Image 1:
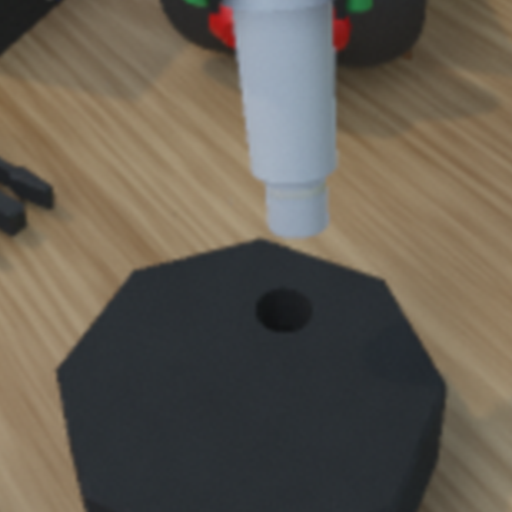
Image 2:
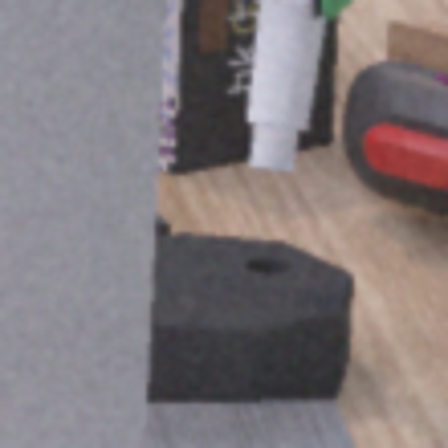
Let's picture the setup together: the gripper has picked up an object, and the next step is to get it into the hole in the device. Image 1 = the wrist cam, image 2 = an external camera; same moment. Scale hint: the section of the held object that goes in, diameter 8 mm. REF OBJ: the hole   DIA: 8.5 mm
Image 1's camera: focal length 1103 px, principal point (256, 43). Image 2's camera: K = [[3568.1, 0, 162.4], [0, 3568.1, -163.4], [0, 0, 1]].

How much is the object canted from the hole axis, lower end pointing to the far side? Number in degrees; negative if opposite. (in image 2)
-21
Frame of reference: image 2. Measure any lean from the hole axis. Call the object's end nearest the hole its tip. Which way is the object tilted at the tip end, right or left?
Left
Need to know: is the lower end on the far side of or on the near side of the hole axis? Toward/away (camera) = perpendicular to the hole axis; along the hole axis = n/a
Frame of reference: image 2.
Near side
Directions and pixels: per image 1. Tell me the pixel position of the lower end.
(298, 226)
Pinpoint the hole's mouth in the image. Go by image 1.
(284, 310)
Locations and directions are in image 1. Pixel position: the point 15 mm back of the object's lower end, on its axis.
(290, 117)
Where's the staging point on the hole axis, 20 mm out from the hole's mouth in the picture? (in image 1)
(284, 209)
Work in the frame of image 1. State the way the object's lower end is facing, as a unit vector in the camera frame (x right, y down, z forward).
[0.08, 0.97, 0.24]
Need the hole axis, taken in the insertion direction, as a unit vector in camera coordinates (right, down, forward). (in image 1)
[0.01, 0.82, 0.57]
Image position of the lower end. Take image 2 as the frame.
(271, 169)
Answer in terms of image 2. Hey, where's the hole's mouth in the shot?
(267, 266)
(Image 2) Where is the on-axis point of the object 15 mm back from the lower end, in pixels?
(282, 89)
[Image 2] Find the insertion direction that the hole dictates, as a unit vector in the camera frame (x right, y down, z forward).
[-0.04, 0.97, 0.22]
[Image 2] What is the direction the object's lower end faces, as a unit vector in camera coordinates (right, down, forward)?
[-0.14, 0.98, -0.13]
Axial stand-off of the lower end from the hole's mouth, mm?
20.9 mm
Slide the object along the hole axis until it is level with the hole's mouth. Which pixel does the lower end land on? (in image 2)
(266, 274)
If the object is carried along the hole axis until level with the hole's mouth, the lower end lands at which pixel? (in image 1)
(297, 332)
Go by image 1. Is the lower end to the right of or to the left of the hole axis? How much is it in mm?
2.0 mm right
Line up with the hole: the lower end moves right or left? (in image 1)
Left
